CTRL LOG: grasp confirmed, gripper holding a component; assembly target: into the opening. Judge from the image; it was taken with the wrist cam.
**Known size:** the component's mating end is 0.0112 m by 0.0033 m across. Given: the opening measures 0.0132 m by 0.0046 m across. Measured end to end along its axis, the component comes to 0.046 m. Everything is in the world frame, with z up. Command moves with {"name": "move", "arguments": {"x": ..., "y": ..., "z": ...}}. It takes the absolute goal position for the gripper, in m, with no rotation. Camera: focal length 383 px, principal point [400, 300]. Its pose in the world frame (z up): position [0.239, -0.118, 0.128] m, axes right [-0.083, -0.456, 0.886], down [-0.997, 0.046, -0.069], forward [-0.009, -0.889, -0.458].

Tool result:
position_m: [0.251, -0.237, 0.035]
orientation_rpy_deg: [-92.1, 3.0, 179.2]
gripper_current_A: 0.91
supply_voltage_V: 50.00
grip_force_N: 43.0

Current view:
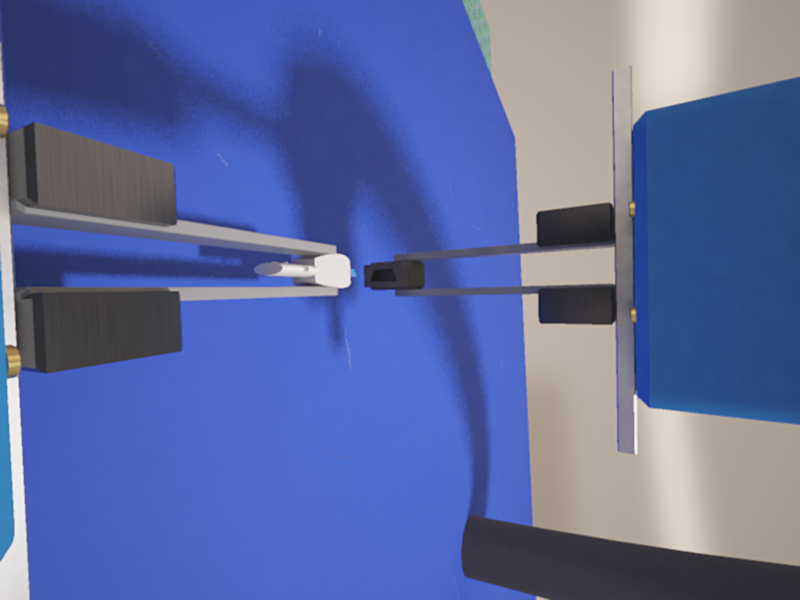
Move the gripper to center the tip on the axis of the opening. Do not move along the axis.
{"name": "move", "arguments": {"x": 0.249, "y": -0.237, "z": 0.046}}
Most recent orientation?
[-92.1, 3.0, 179.2]
